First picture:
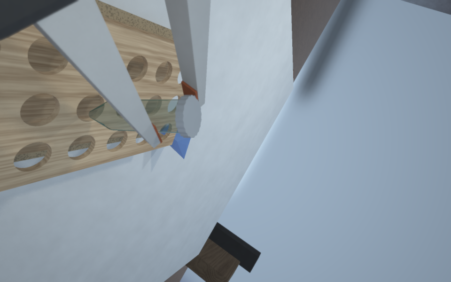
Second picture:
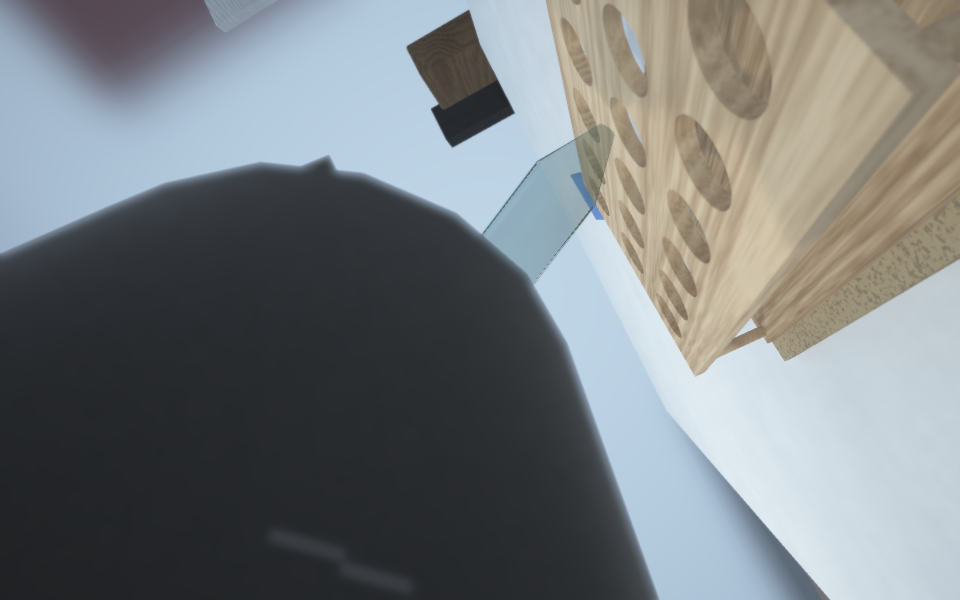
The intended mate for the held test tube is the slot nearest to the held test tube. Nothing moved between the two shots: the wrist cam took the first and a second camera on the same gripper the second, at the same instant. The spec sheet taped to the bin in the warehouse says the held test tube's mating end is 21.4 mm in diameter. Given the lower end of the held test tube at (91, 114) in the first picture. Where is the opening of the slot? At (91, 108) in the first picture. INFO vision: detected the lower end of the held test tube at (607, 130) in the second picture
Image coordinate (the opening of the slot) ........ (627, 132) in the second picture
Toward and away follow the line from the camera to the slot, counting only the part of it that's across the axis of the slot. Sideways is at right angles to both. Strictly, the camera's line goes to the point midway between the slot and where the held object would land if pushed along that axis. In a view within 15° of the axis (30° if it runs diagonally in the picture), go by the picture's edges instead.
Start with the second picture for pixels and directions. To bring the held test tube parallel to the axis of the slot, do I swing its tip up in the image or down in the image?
down

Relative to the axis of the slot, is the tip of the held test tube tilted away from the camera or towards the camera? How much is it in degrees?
7 degrees away
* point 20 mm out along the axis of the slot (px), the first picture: (109, 120)
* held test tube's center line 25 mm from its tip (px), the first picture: (120, 115)
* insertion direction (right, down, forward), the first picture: [-0.83, -0.47, 0.30]
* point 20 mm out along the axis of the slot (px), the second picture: (565, 166)
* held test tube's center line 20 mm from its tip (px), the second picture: (564, 186)
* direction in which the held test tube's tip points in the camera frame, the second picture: [0.61, -0.79, -0.08]
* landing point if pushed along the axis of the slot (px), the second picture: (623, 121)
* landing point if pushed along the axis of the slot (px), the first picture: (87, 111)
